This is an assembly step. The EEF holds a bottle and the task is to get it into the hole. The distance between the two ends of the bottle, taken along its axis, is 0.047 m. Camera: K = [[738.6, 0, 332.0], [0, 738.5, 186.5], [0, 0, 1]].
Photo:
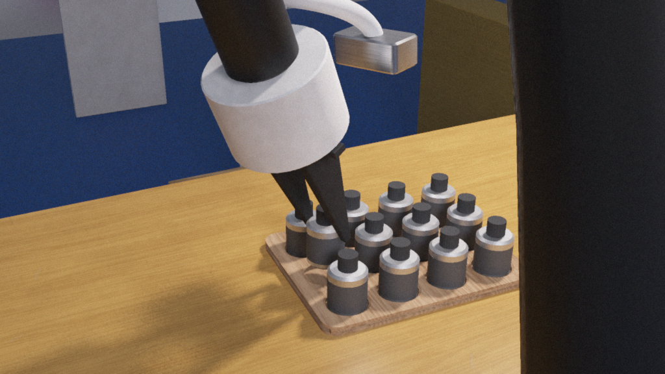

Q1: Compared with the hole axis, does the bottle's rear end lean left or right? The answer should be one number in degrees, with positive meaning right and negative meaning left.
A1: 0.0
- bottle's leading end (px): (325, 260)
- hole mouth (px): (324, 272)
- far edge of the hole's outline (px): (324, 261)
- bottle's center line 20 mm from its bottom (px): (325, 238)
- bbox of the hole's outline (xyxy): [303, 261, 344, 283]
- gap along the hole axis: 10.8 mm
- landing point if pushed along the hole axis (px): (325, 272)
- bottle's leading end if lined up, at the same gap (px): (324, 260)
